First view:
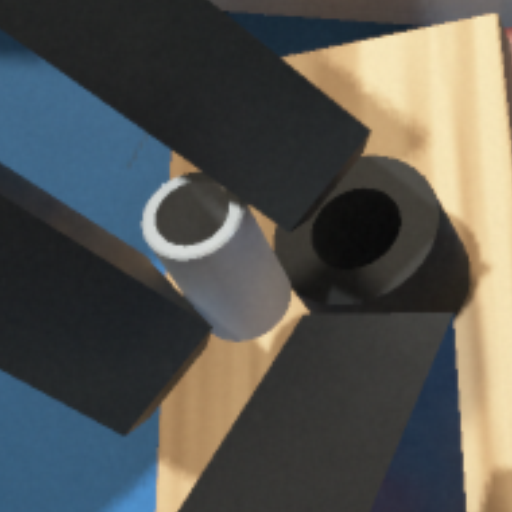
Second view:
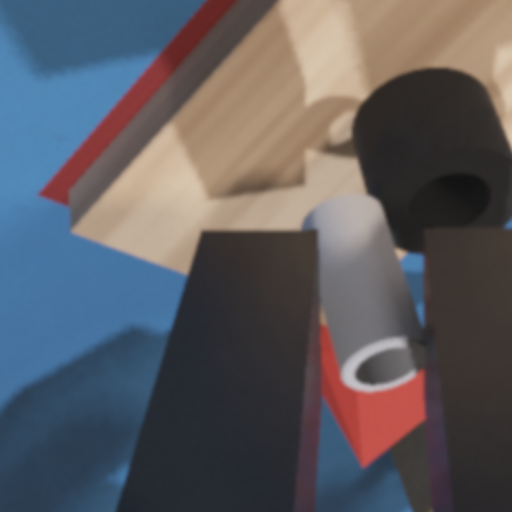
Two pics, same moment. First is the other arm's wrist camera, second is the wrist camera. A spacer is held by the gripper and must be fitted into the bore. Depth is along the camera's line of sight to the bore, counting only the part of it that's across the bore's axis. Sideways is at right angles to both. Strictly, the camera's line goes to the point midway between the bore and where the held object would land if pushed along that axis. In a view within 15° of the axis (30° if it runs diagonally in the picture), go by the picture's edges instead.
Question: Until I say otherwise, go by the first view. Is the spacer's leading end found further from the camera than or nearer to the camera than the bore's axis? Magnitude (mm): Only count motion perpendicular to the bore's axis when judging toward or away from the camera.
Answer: 0 mm
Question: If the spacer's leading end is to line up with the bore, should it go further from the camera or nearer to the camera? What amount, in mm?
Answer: 0 mm
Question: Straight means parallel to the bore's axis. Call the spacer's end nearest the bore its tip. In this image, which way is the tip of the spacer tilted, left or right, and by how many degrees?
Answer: Left, 4 degrees
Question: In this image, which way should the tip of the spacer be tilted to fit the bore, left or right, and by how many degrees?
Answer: Right, 4 degrees
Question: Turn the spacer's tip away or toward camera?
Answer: toward
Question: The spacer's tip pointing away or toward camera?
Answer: away
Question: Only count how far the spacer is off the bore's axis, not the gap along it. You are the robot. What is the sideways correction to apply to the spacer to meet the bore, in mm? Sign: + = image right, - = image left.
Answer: +12 mm
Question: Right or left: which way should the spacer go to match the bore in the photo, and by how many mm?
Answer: Right, 12 mm
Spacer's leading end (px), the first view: (245, 299)
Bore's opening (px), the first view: (356, 227)
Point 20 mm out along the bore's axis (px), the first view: (282, 116)
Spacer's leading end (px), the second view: (341, 221)
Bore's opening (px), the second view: (450, 203)
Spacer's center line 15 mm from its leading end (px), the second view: (382, 350)
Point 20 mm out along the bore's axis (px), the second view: (505, 364)
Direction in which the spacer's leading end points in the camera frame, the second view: [-0.26, -0.68, 0.68]
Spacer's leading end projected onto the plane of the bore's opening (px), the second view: (338, 208)
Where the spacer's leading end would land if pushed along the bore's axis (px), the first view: (252, 307)
